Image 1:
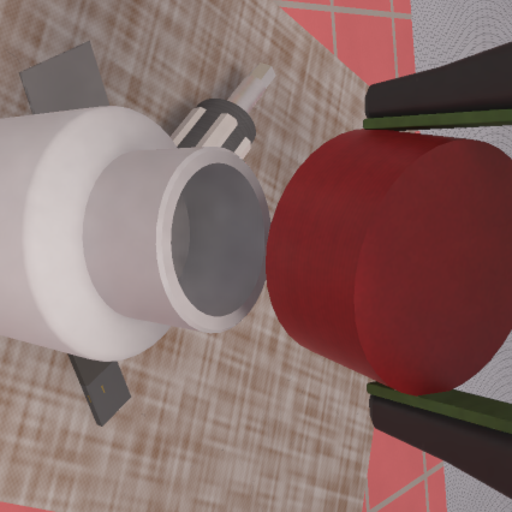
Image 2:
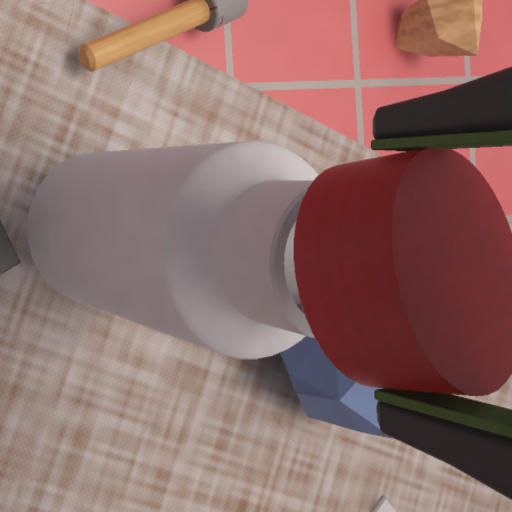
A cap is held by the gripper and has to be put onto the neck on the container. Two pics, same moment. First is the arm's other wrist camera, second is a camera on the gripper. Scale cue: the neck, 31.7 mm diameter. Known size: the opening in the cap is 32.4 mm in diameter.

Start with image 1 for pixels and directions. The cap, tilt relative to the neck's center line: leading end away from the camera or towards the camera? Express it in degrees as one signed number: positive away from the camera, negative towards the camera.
12
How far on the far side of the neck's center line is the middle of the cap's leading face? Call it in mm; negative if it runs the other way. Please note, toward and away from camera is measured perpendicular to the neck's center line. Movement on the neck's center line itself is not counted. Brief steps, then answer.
Image 1: leading end at (353, 243), neck at (220, 239)
Image 2: leading end at (362, 272), neck at (337, 260)
Let g be the gap along the axis, d the offset away from image 1's camera, and s the offset downward in image 1
s ≈ -0.8 mm
In image 1 it looks 19.8 mm out along the axis: 0.82 g + 0.57 d = 19.8
In image 2 it looks 3.9 mm out along the axis: 0.73 g - 0.69 d - 0.03 s = 3.9
Solving: g = 16.2 mm, d = 11.5 mm
=> 11.5
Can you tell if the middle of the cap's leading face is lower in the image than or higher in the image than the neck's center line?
higher
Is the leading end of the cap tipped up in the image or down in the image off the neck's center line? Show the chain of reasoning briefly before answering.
Leading end at (353, 243)
10 mm back along its center line: (414, 260)
If it were straight, that would be at (423, 247)
The difference has a component of 12.9 px down in the image
At about 6.79 px/mm, that's 12.9 / 6.79 = 1.9 mm
Its back end leans asin(1.9 / 10) = 11° that way, so its leading end points up in the image
=> up
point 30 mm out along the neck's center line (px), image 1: (416, 252)
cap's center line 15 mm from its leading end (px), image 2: (461, 267)
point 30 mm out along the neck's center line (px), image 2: (496, 282)
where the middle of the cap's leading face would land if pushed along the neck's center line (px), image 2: (290, 261)
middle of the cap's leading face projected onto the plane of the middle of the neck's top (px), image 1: (260, 237)
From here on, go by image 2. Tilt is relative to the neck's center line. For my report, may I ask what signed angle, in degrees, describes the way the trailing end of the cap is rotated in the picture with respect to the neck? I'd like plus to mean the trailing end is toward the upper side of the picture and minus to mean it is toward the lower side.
+12°
